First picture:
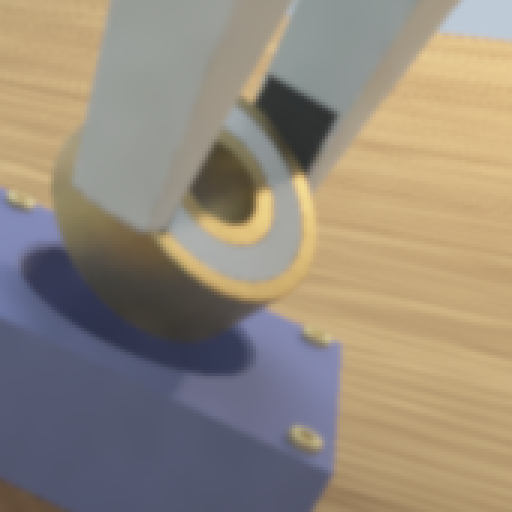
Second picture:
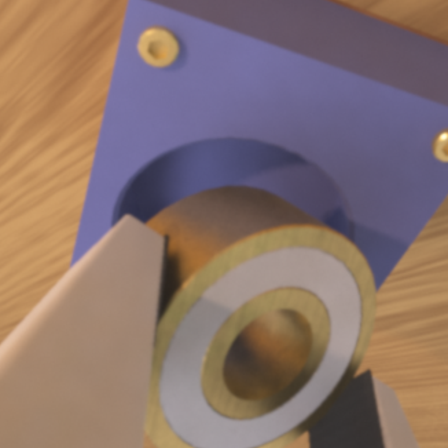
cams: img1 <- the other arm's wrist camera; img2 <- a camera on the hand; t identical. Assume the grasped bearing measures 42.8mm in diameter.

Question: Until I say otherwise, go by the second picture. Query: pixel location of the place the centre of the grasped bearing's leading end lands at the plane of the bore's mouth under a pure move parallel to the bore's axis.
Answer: (219, 251)
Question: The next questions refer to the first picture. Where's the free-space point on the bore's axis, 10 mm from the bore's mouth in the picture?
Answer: (161, 255)
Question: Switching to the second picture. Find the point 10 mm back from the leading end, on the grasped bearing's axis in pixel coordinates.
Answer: (245, 332)
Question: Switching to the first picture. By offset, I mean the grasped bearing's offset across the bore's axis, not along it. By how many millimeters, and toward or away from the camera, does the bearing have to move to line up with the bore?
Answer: 1.6 mm toward the camera.
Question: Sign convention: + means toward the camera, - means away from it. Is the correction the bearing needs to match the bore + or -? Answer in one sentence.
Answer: The correction is +.
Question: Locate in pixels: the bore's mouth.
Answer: (137, 305)
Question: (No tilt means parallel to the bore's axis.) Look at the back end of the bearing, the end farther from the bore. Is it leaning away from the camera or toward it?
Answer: Toward it
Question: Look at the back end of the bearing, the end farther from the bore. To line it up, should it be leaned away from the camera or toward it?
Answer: Away
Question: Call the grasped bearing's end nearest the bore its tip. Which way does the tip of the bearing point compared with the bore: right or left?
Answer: Left
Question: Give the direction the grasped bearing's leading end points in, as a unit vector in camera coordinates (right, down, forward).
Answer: [-0.53, 0.39, 0.75]
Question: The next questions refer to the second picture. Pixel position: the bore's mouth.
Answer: (233, 241)
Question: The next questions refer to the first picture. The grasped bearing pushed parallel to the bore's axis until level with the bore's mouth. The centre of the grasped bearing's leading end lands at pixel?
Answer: (122, 294)
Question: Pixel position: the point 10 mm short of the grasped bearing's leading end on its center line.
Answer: (191, 201)
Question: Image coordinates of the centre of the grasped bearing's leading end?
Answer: (153, 228)
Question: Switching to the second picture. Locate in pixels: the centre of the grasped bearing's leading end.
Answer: (216, 303)
